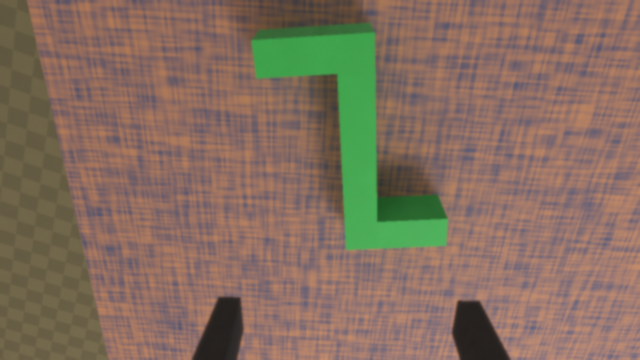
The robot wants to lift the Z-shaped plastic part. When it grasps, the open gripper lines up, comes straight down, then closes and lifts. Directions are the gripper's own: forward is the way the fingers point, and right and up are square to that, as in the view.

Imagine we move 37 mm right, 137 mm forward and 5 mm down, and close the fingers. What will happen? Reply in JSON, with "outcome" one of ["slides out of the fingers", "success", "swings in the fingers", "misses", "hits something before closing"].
{"outcome": "hits something before closing"}

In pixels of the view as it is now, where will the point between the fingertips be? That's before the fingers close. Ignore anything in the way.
(406, 145)

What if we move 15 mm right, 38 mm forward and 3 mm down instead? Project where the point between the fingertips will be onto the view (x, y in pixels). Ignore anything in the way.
(385, 247)

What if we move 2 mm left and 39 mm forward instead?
(338, 239)

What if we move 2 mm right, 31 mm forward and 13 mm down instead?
(350, 282)

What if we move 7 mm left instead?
(322, 315)

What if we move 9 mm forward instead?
(346, 294)

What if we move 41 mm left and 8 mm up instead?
(201, 293)
